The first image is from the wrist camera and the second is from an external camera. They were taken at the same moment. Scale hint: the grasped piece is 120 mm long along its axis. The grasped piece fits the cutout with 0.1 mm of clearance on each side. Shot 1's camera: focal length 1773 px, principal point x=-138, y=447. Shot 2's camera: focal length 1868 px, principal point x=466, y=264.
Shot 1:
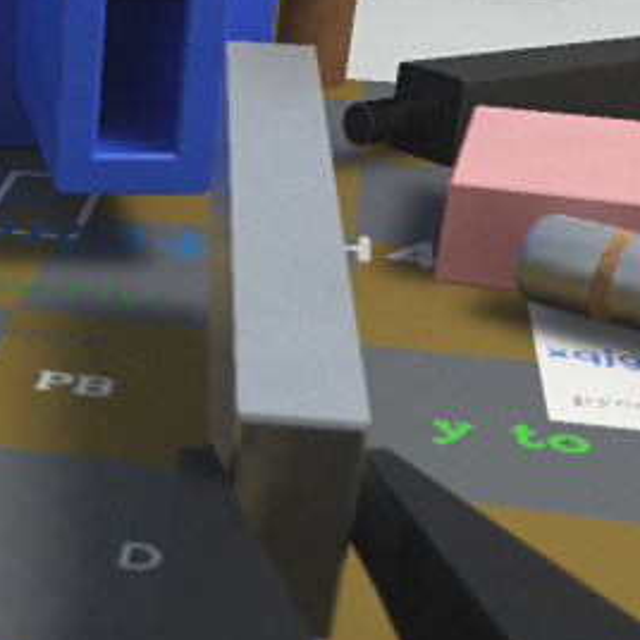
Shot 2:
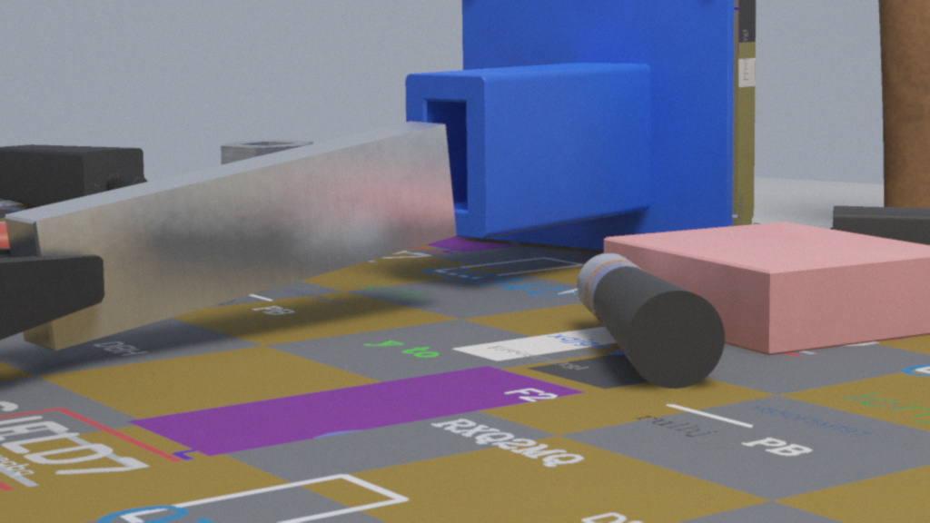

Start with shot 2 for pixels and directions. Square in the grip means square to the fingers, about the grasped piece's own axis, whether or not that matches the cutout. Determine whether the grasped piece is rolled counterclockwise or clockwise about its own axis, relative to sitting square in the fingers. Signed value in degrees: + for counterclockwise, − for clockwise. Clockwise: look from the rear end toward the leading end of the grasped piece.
+0.6
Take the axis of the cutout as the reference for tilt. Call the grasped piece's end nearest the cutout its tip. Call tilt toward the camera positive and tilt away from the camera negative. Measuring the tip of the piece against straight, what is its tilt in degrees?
+10.6°
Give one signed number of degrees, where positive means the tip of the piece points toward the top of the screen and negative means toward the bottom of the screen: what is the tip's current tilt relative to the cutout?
5.5
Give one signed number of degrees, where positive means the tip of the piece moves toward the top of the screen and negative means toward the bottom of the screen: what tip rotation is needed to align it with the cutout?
-5.5
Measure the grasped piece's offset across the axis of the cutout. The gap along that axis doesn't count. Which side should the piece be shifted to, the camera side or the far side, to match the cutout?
The far side, 16 mm.
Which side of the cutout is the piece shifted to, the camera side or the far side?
The camera side, 16 mm.
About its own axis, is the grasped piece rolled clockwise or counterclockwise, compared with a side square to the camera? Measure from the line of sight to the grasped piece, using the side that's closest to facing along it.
Clockwise
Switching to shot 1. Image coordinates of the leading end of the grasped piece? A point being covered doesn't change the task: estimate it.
x=260, y=127
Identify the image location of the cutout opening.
x=141, y=73
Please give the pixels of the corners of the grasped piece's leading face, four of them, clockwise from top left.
x=230, y=43, x=310, y=47, x=288, y=207, x=212, y=202
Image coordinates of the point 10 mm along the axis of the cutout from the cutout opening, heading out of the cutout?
x=150, y=87
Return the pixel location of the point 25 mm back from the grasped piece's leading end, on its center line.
x=264, y=187
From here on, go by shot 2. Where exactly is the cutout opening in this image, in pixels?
x=445, y=155
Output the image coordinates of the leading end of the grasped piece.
x=435, y=177
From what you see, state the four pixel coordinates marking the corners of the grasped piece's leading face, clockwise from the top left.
x=414, y=123, x=445, y=126, x=456, y=232, x=425, y=227
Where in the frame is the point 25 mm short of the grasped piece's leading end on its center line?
x=361, y=197
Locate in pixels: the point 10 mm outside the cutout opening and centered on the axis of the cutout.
x=421, y=158
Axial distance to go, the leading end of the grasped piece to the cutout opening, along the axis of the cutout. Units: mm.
24 mm
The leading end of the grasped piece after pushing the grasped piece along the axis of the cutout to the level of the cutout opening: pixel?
x=492, y=170
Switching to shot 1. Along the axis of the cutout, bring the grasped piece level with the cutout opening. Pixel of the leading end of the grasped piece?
x=232, y=92
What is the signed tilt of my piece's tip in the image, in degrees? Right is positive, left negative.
9.7°
